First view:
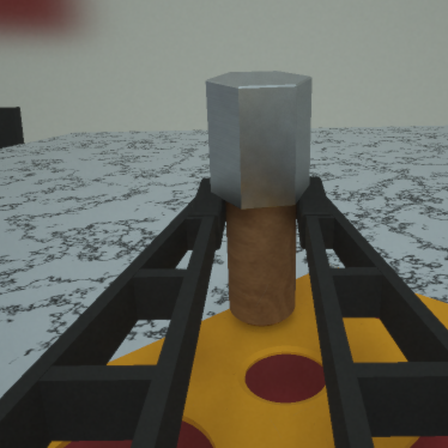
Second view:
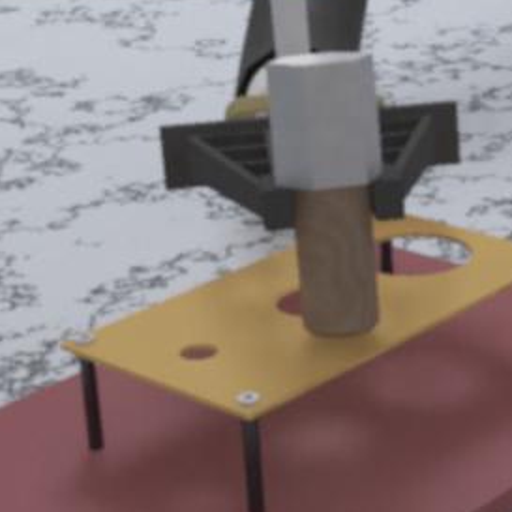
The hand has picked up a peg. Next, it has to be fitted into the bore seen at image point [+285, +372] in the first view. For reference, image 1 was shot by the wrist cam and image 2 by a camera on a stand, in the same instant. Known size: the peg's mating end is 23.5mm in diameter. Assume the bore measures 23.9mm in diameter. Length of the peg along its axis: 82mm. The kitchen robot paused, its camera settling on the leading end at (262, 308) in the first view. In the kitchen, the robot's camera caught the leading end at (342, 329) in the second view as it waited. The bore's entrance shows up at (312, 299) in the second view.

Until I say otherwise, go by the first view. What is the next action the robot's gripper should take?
Tilt the peg's upper end 9° further from the camera, pivoting on its leading end. Move the peg 0.0069 m to the right and 0.0330 m nearer to the camera. Then guide it straight in.
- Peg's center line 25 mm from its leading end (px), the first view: (261, 246)
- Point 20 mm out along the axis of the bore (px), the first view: (284, 307)
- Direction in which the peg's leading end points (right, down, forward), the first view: [0.00, 0.95, 0.32]
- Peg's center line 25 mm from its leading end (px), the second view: (335, 248)
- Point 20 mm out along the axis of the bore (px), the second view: (309, 241)
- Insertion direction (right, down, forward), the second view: [0.03, 0.93, 0.37]
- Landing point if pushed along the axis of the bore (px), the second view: (342, 339)
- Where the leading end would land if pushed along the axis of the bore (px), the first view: (262, 317)
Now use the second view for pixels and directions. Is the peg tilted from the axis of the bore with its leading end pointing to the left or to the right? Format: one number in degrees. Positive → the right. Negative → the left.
2
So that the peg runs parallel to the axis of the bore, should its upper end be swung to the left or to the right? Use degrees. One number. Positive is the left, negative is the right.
-2
